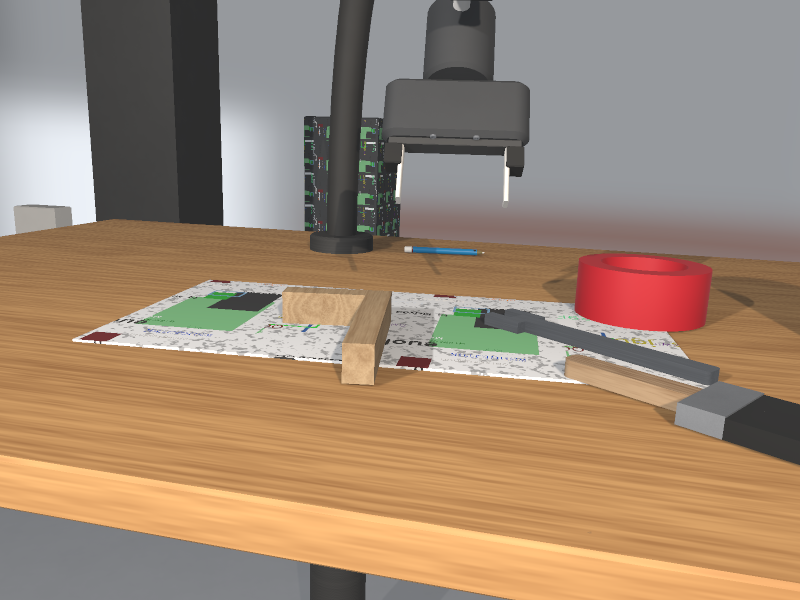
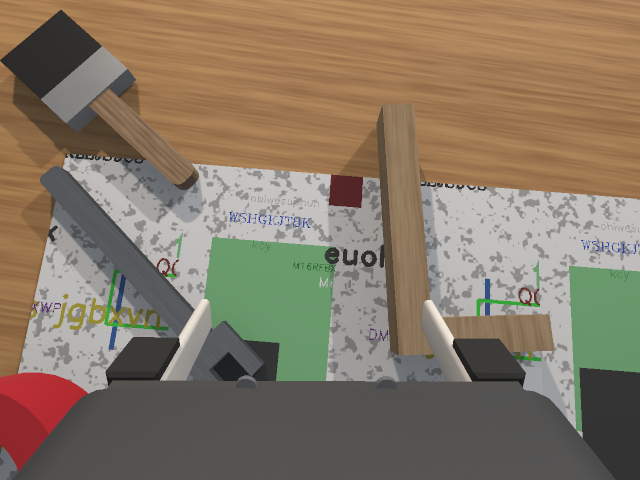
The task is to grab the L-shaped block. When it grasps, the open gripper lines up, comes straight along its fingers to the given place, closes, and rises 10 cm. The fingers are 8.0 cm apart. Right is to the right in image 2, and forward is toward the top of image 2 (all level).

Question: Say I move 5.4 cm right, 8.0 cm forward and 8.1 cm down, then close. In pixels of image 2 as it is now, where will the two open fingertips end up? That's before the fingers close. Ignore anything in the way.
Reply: (339, 183) and (467, 184)

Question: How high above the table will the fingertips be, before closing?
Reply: 2.4 cm

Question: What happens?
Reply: It's held firmly, and lifts cleanly.
